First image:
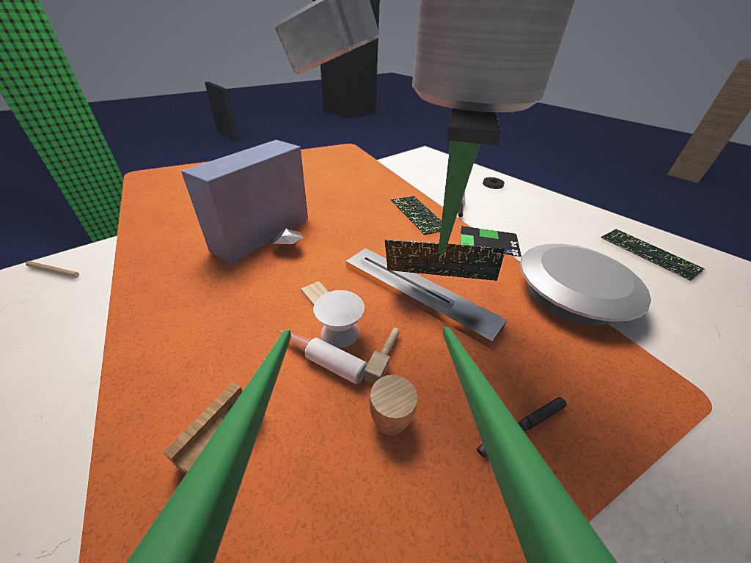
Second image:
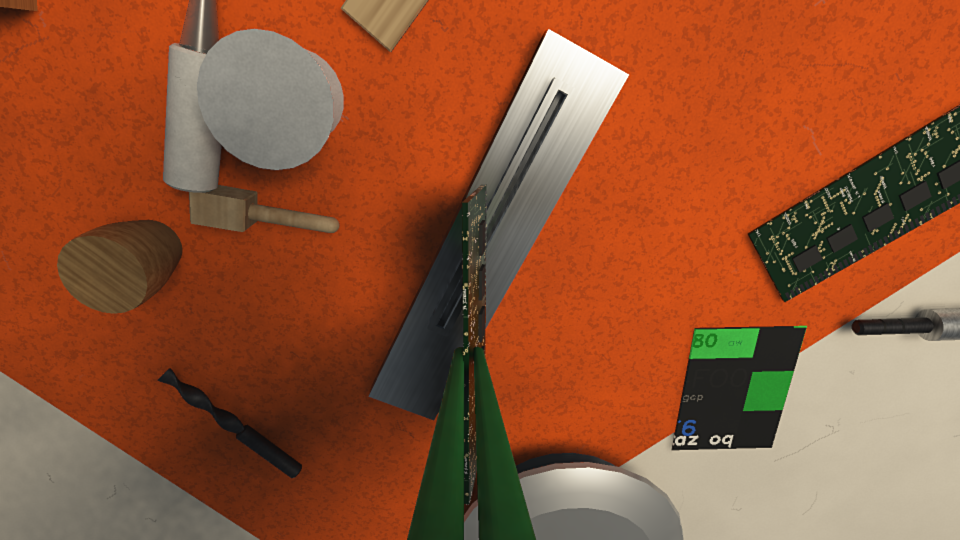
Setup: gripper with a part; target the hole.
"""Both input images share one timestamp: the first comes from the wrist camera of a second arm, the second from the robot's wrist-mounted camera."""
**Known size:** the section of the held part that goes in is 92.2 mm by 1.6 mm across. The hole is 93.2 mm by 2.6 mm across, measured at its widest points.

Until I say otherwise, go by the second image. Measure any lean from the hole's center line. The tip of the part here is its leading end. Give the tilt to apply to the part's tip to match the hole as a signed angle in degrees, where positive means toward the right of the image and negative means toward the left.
-9°
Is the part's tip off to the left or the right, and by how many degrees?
The right, 9°
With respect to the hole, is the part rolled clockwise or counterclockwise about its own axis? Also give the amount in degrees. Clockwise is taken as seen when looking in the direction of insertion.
counterclockwise, 26°
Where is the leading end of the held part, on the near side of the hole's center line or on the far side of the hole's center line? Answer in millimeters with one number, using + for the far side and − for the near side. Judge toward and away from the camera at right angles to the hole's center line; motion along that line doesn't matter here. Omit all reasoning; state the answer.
30.0
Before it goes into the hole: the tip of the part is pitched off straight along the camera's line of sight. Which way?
Away from the lens
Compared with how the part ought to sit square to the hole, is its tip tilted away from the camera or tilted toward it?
Away from the camera
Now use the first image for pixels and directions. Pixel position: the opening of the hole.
(404, 278)
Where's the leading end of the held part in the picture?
(440, 274)
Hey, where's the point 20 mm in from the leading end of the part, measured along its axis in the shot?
(441, 258)
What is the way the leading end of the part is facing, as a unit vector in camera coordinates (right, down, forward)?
[0.10, 0.66, 0.74]
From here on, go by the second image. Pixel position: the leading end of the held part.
(483, 318)
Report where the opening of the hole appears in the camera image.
(495, 220)
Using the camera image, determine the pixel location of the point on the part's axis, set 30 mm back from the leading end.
(469, 359)
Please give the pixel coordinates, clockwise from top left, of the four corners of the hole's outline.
(556, 95), (563, 99), (445, 324), (438, 322)
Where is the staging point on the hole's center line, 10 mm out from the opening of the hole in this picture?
(497, 229)
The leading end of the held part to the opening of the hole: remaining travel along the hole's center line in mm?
14.5 mm
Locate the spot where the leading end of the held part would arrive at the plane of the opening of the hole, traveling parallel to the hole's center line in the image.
(482, 299)
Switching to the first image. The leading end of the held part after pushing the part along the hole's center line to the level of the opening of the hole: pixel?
(437, 287)
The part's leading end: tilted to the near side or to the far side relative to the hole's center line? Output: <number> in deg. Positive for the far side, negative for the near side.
10
